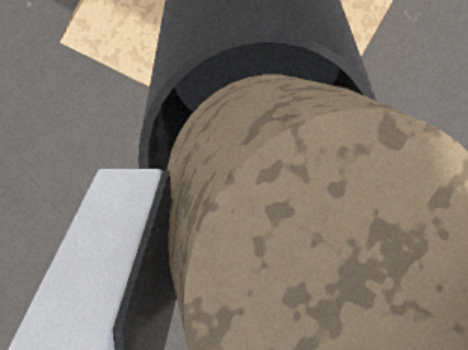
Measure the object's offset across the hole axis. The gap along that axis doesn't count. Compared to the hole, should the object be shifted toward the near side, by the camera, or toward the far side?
Toward the near side, 1.0 mm.
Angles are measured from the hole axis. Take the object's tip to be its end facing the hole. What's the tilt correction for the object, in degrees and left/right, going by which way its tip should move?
10° right
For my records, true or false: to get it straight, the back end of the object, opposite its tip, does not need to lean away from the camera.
False
